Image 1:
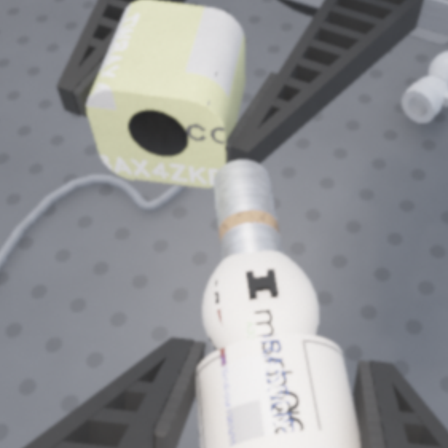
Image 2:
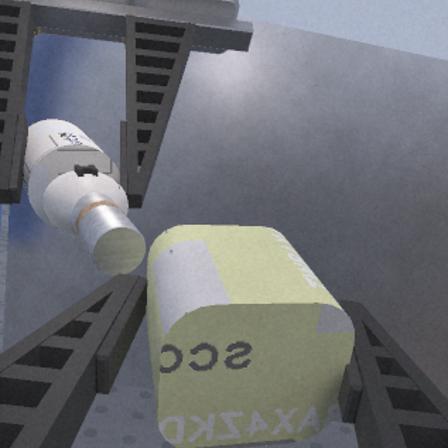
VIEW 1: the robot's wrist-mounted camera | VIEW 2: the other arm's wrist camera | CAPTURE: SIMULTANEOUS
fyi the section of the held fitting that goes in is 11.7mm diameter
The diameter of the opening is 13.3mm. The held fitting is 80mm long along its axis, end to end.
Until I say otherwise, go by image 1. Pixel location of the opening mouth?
[158, 134]

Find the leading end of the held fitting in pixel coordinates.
[241, 179]

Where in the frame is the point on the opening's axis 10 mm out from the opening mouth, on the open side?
[148, 167]

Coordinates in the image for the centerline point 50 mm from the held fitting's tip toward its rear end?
[274, 401]

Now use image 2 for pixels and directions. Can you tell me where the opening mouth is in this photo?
[219, 273]

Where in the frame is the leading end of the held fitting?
[119, 251]

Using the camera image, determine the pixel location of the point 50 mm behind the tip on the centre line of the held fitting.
[73, 183]

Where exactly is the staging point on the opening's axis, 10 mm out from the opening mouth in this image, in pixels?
[211, 253]

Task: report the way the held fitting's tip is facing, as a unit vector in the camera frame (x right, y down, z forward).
[0.47, 0.41, -0.78]

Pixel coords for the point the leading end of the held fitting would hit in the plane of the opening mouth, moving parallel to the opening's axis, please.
[120, 272]

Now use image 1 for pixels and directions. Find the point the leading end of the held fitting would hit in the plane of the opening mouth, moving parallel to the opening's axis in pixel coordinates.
[247, 145]

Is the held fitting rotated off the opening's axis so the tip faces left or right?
Left

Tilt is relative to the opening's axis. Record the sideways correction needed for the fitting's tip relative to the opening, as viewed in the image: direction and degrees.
Right, 14°

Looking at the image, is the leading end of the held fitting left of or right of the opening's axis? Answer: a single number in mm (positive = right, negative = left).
19

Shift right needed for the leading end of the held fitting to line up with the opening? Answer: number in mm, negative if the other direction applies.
-19

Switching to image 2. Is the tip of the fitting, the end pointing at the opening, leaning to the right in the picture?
Yes

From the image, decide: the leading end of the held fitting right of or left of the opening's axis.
Left

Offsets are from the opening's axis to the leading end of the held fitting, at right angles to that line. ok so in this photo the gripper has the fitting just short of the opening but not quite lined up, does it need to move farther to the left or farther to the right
farther to the right
